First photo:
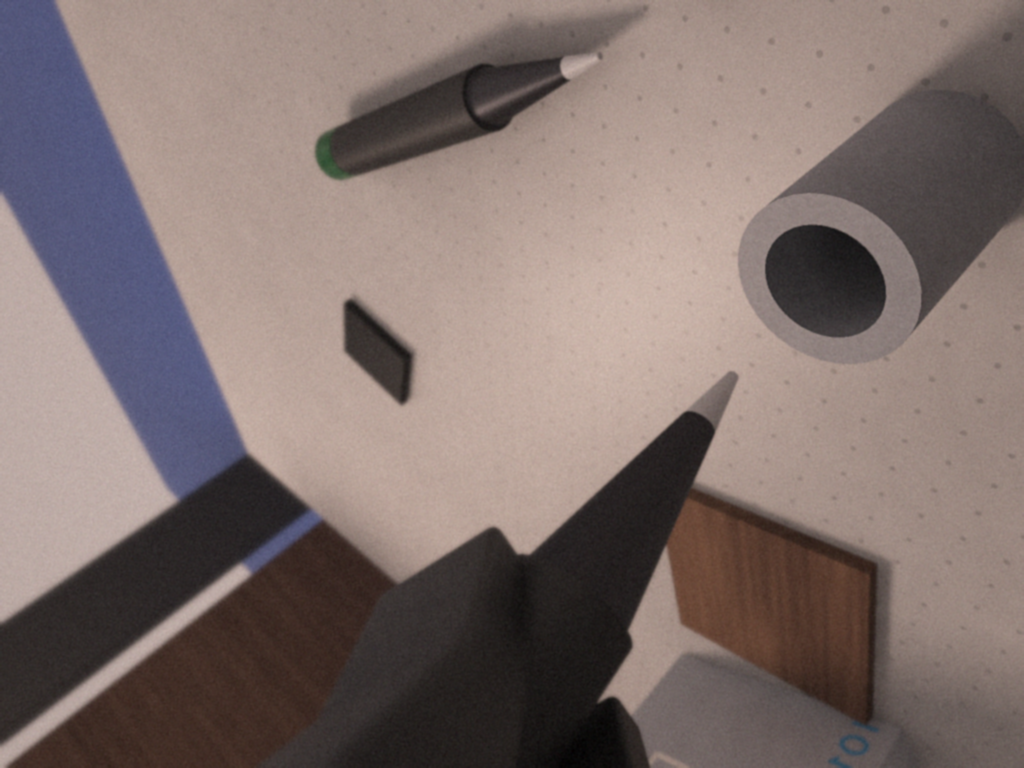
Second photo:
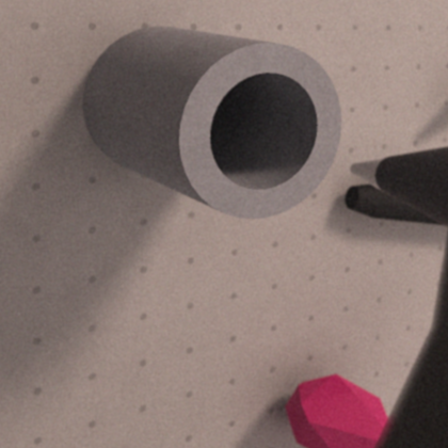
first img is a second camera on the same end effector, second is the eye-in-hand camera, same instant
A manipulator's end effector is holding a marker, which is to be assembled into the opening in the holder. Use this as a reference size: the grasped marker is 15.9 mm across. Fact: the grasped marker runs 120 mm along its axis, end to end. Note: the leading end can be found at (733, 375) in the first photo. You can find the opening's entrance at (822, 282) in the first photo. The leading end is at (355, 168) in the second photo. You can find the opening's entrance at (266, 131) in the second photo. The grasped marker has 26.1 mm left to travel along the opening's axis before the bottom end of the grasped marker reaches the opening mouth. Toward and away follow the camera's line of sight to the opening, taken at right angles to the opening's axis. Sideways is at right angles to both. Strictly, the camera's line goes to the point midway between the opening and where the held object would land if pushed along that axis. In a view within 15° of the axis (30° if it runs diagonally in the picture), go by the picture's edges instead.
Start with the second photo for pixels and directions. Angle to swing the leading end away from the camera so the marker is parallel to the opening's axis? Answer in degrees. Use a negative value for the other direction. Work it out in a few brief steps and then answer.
If it were straight, the marker would be seen about 37° from end-on
It's seen about 29° from end-on
Its back end leans 37 - 29 = 8° nearer to the camera, so its leading end points further from the camera
Answer: -8
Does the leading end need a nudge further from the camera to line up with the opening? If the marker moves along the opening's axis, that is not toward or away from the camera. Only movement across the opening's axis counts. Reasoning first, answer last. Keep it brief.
The second photo: leading end at (355, 168), opening at (266, 131)
The first photo: leading end at (733, 375), opening at (822, 282)
Let g be the gap along the axis, d the offset away from the second photo's camera, and s the offset downward in the second photo
s ≈ 1.4 mm
In the second photo it looks 12.7 mm out along the axis: 0.51 g + 0.86 d - 0.01 s = 12.7
In the first photo it looks 15.7 mm out along the axis: 0.64 g + 0.06 d - 0.76 s = 15.7
Solving: g = 26.3 mm, d = -0.8 mm
Answer: yes
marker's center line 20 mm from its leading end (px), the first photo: (654, 485)
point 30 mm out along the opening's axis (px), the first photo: (708, 393)
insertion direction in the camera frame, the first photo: [0.68, -0.54, 0.50]
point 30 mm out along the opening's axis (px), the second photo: (378, 165)
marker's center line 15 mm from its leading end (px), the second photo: (414, 178)
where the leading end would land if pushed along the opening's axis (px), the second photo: (259, 138)
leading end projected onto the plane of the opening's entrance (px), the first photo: (831, 279)
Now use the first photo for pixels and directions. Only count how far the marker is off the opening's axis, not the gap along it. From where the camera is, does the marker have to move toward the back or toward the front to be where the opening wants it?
back
